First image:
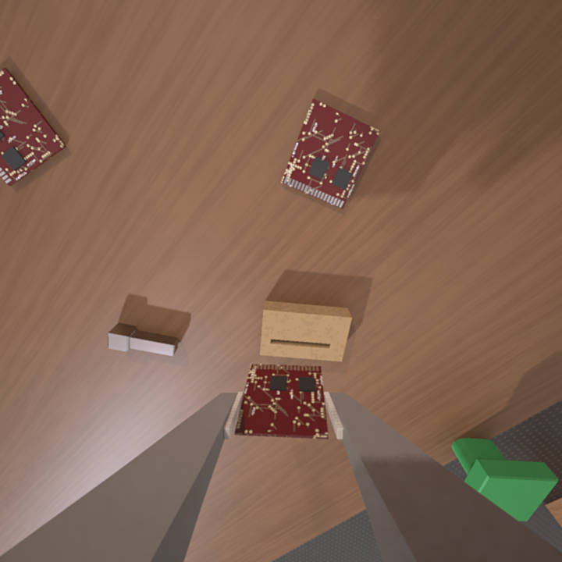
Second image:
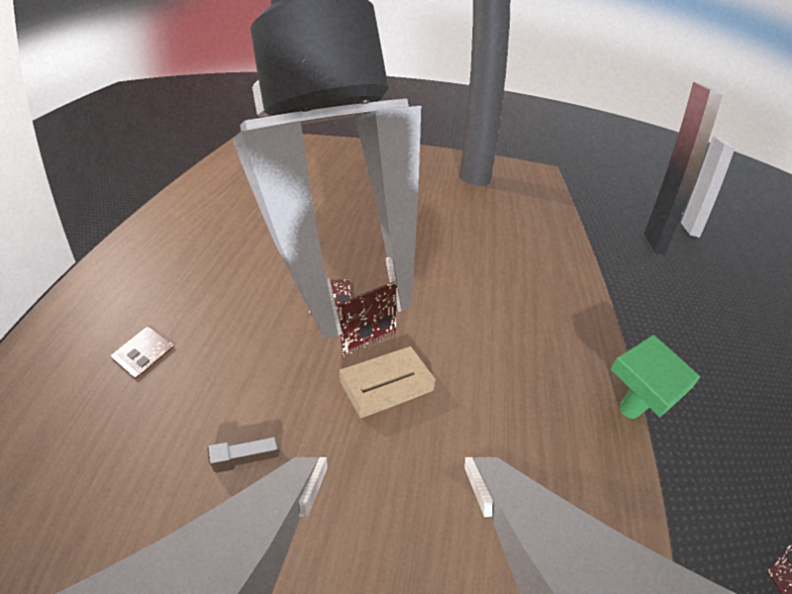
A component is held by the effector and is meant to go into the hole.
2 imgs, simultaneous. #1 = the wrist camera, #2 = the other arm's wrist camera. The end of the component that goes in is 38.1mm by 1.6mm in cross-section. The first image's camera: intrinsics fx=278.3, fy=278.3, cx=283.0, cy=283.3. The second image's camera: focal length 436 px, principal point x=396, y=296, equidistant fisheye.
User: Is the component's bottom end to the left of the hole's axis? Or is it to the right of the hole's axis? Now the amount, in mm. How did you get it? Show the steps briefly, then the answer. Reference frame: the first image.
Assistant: Leading end at x=285, y=366, hole at x=300, y=343
Gap along the axis ≈ 32.9 mm
Pushed straight in, it lands at x=285, y=331
Its miss has a component of 14.7 px left
Scale that way ≈ 1.52 px/mm
Offset = 14.7 / 1.52 = 9.7 mm
=> 9.7 mm left
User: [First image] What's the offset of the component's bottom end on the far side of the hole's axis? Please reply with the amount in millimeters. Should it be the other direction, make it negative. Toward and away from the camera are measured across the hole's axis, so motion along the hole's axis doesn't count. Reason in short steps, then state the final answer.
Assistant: The first image: leading end at x=285, y=366, hole at x=300, y=343
The second image: leading end at x=369, y=344, hole at x=388, y=381
Let g be the gap along the axis, d the offset away from the first image's camera, and s the offset to the right in the first image
s ≈ -9.7 mm
In the first image it looks 11.1 mm out along the axis: 0.59 g + 0.8 d + 0.03 s = 11.1
In the second image it looks 22.3 mm out along the axis: 0.64 g - 0.59 d + 0.49 s = 22.3
Solving: g = 33.0 mm, d = -10.1 mm
=> -10.1
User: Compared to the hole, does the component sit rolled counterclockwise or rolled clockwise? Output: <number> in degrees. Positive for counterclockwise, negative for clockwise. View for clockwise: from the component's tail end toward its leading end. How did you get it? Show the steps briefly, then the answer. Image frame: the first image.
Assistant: Across its leading end, its midline runs from x=250, y=364 to x=320, y=367
Matched to the hole, that would run from x=250, y=362 to x=320, y=369
So it's rolled about 6° counterclockwise
=> +6
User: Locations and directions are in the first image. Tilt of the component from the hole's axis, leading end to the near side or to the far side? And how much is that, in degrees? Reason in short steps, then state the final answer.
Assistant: Leading end at x=285, y=366
30 mm back along its center line: x=282, y=411
If it were straight, that would be at x=286, y=411
The difference has a component of 0.5 px to the near side
At about 1.63 px/mm, that's 0.5 / 1.63 = 0.3 mm
Its tail end leans asin(0.3 / 30) = 1° that way, so its leading end points to the far side
=> 1° to the far side
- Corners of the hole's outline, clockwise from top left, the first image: x=271, y=339, x=330, y=344, x=329, y=348, x=270, y=343
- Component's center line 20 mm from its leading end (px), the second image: x=368, y=321
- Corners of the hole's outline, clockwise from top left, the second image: x=360, y=389, x=413, y=370, x=415, y=373, x=363, y=392
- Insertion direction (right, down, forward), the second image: [-0.06, 0.77, 0.63]
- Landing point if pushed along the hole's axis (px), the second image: x=368, y=378
